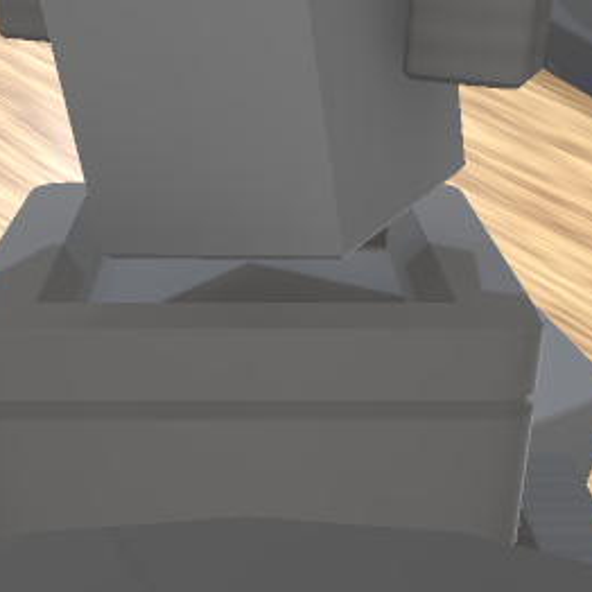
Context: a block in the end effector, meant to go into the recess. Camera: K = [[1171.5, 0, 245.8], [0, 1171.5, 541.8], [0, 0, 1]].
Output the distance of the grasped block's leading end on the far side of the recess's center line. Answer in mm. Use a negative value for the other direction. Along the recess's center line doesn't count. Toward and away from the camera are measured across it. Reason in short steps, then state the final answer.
Leading end at (288, 215), recess at (246, 242)
Gap along the axis ≈ 2.8 mm
Pushed straight in, it lands at (287, 248)
Its miss has a component of 5.7 px nearer to the camera
Scale that way ≈ 3.41 px/mm
Offset = 5.7 / 3.41 = 1.7 mm
Answer: -1.7
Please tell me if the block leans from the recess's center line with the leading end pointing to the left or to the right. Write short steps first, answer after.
Leading end at (288, 215)
10 mm back along its center line: (267, 89)
If it were straight, that would be at (290, 87)
The difference has a component of 22.9 px to the left
At about 12.74 px/mm, that's 22.9 / 12.74 = 1.8 mm
Its rear end leans asin(1.8 / 10) = 10° that way, so its leading end points to the right
Answer: Right
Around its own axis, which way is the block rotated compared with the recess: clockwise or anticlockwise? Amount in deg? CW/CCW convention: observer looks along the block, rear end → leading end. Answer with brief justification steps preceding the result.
Across its leading end, its midline runs from (184, 216) to (404, 213)
Matched to the recess, that would run from (163, 237) to (415, 191)
So it's rolled about 32° clockwise
Answer: 32° clockwise
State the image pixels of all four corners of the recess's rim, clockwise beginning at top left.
(103, 201), (388, 201), (426, 293), (66, 293)
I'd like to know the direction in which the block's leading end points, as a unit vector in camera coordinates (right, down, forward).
[0.18, 0.85, 0.50]
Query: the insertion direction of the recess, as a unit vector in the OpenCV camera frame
[0.00, 0.86, 0.51]
